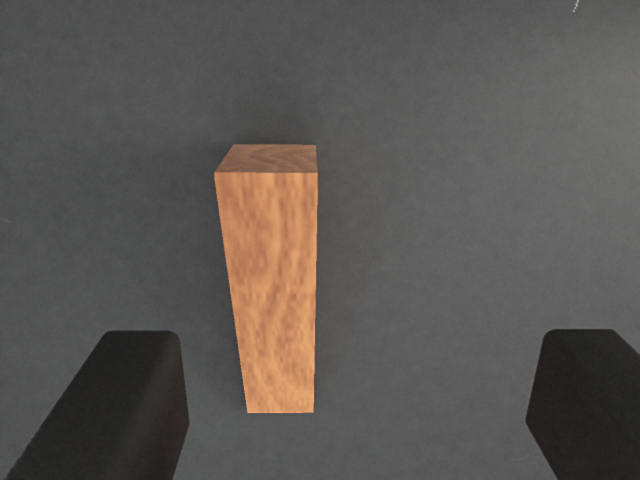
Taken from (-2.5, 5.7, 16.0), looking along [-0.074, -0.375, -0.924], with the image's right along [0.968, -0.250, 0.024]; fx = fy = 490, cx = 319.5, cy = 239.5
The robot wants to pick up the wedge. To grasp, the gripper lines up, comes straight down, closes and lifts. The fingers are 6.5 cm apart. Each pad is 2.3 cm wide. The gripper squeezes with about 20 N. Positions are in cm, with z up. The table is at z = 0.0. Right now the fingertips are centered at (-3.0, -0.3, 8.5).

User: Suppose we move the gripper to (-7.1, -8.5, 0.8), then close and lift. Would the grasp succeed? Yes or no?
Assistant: No

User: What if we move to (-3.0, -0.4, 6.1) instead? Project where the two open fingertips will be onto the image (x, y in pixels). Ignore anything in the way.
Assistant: (210, 315) and (489, 315)

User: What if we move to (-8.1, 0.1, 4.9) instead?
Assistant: (25, 321) and (278, 320)

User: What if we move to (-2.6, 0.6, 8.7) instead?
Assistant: (190, 342) and (557, 341)

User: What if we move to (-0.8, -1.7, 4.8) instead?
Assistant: (315, 314) and (560, 314)

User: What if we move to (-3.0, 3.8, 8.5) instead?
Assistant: (93, 170) and (508, 172)

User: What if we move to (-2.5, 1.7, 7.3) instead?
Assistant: (190, 250) and (524, 250)

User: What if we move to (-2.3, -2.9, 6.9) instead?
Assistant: (271, 419) and (546, 416)

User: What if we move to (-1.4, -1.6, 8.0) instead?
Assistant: (288, 396) and (605, 394)
